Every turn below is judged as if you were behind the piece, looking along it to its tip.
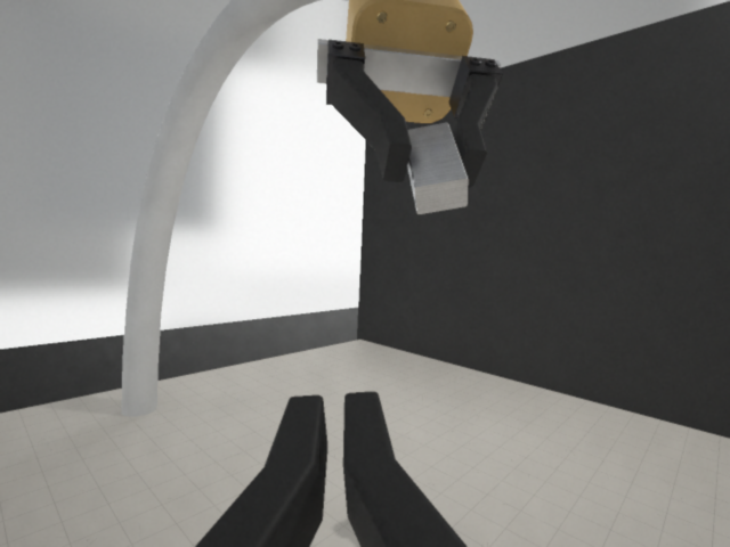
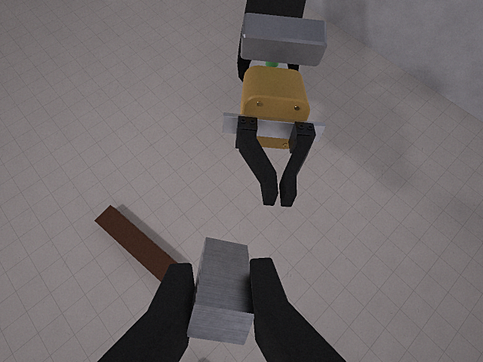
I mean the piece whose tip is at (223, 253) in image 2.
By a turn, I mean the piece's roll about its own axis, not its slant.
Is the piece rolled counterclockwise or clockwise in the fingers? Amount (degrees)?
Clockwise, 18°

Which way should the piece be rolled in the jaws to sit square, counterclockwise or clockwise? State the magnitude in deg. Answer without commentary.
Counterclockwise, 18°
